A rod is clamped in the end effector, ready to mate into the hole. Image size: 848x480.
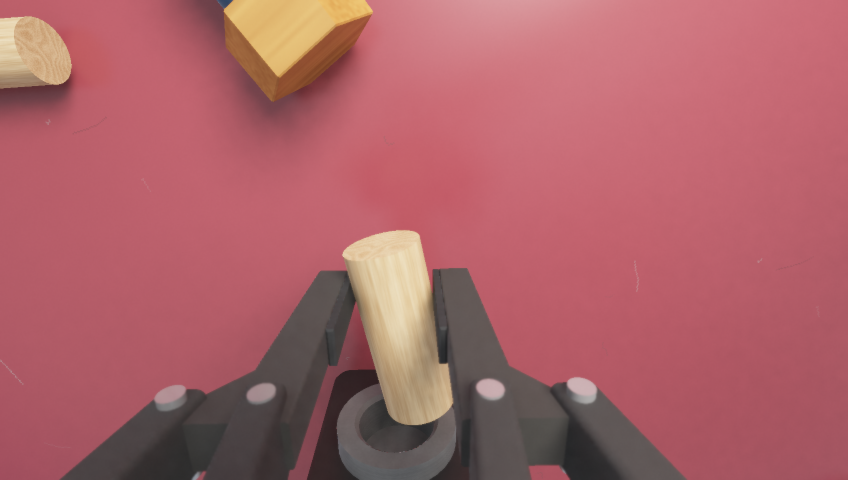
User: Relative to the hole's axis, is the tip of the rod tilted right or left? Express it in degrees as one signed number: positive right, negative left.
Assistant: 11
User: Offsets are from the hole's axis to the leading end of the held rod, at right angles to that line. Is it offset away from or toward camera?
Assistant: Toward
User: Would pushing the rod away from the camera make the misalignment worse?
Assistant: No
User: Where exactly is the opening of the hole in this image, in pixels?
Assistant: (396, 418)
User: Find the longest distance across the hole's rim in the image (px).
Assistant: 75
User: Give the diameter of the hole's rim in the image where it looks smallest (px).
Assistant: 55
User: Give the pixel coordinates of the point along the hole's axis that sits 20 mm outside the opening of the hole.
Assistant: (394, 368)
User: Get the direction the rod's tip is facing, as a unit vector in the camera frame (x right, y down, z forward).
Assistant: [0.21, 0.93, 0.30]
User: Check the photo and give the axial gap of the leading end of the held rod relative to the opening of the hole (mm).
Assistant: 9.6
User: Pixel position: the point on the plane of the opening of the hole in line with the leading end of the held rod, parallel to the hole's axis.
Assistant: (421, 422)
